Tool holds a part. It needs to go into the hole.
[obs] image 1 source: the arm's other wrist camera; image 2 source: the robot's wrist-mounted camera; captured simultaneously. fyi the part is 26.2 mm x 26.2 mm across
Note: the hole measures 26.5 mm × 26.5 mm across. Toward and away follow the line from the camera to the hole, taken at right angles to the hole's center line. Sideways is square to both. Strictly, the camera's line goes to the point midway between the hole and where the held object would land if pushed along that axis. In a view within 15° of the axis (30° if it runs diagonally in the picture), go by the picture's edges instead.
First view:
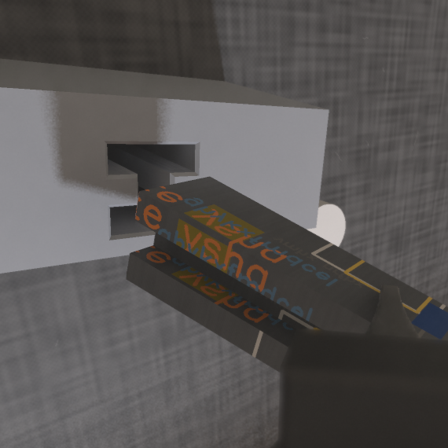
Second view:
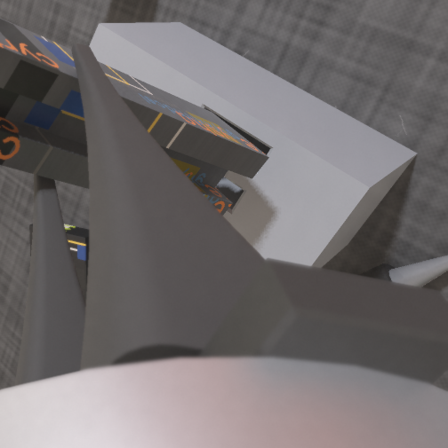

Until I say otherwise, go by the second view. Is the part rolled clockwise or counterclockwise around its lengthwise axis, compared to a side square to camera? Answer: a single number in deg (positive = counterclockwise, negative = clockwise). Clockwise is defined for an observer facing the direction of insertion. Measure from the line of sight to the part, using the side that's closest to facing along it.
-19
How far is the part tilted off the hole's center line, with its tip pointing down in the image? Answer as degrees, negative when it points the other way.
23
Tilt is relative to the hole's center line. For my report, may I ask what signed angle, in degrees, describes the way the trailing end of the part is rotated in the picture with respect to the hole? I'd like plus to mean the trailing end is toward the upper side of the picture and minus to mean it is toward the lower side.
+23°
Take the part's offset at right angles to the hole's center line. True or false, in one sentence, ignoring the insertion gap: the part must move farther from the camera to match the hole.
True, it must move farther from the camera.
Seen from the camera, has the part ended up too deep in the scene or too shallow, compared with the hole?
Too shallow
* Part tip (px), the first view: (166, 224)
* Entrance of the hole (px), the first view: (155, 189)
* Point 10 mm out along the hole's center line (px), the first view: (173, 198)
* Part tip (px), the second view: (216, 167)
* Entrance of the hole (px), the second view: (217, 158)
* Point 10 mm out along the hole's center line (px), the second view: (204, 163)
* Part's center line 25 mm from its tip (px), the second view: (169, 150)
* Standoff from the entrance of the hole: 18 mm
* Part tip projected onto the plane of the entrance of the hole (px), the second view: (239, 158)
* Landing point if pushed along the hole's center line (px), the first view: (134, 206)
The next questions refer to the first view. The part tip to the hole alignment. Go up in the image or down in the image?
Up
